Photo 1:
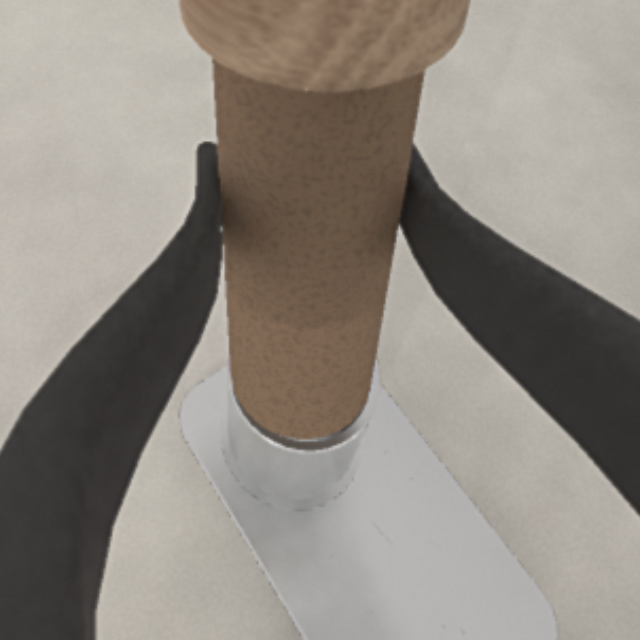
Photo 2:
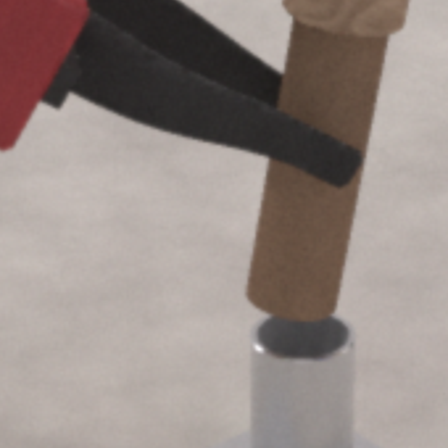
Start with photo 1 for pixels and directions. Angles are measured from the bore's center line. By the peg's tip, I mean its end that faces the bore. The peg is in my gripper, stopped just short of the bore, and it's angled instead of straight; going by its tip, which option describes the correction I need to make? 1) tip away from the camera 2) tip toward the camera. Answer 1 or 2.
1
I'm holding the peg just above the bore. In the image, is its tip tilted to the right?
Yes
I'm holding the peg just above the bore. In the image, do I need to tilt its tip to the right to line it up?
No
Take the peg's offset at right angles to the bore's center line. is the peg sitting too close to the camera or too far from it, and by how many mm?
too close to the camera, 4 mm
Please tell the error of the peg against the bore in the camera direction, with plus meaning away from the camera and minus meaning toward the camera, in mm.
-4 mm
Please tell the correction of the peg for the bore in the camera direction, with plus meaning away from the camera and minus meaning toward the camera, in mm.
+4 mm
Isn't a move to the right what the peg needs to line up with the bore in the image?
Yes
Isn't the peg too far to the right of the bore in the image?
No
